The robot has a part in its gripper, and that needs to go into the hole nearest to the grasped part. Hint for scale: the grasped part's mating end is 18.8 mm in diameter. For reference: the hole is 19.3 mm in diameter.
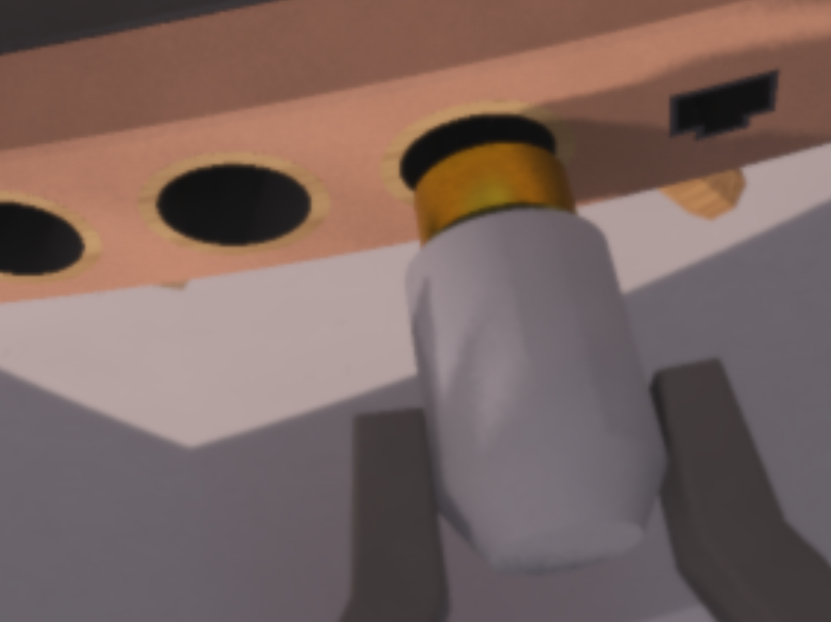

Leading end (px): (487, 174)
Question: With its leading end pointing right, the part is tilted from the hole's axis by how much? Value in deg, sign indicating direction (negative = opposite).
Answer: -1
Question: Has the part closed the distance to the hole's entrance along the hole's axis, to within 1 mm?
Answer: Yes
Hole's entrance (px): (478, 160)
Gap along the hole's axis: 0.6 mm
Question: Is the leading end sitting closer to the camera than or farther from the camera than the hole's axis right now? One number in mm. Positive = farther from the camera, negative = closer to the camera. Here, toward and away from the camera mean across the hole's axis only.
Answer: 2.6
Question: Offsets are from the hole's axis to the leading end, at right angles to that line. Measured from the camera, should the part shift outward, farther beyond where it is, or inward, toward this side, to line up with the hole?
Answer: Inward
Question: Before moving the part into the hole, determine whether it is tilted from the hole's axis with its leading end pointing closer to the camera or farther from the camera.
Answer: Farther
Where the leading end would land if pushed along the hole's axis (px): (486, 170)
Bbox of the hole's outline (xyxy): [398, 112, 556, 203]
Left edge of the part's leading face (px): (434, 185)
